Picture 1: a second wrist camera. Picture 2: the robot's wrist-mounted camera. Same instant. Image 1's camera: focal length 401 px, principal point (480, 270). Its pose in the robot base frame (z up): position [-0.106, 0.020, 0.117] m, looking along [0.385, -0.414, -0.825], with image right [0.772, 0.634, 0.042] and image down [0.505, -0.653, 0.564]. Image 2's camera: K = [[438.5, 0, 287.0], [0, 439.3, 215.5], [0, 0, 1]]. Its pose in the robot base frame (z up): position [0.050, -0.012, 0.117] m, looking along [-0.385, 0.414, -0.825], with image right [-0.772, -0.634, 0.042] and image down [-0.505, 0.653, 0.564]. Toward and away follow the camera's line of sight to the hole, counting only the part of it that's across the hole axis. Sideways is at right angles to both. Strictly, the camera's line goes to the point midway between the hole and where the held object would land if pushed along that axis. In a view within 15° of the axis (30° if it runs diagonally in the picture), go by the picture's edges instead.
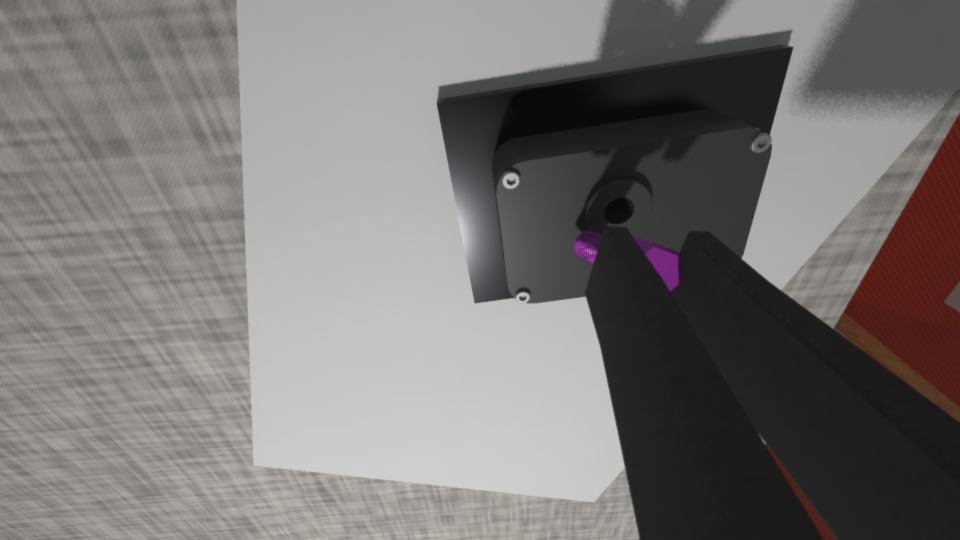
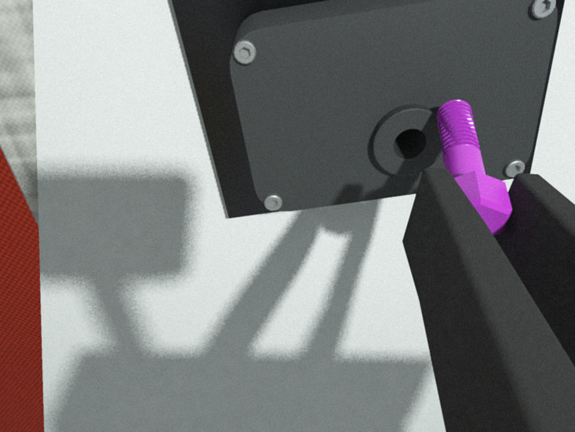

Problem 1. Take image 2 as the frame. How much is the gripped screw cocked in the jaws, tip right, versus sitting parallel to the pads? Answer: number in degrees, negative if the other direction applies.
7
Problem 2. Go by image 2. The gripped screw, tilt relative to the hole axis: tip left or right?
Right
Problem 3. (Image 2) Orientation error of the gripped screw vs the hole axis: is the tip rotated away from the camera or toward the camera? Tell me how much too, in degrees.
Toward, 8°
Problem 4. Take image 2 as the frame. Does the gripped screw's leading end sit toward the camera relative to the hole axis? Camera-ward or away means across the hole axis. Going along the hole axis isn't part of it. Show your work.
Image 2: tip at (453, 111), hole at (409, 144)
Image 1: tip at (586, 243), hole at (619, 211)
Let g be the gap along the axis, d the offset away from image 2's camera, and s the offset to the right in image 2
s ≈ 15.7 mm
In image 2 it looks -1.2 mm out along the axis: 0.51 g + 0.86 d - 0.09 s = -1.2
In image 1 it looks 2.8 mm out along the axis: 0.55 g - 0.83 d + 0.02 s = 2.8
Solving: g = 2.6 mm, d = -1.3 mm
=> Yes
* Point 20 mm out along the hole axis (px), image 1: (640, 239)
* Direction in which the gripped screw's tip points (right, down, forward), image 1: [-0.18, -0.26, 0.95]
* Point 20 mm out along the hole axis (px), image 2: (429, 174)
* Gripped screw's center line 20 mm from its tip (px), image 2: (462, 159)
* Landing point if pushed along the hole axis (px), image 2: (450, 108)
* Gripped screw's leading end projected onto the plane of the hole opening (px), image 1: (584, 240)
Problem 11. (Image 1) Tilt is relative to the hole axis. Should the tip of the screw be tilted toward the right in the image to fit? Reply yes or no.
yes
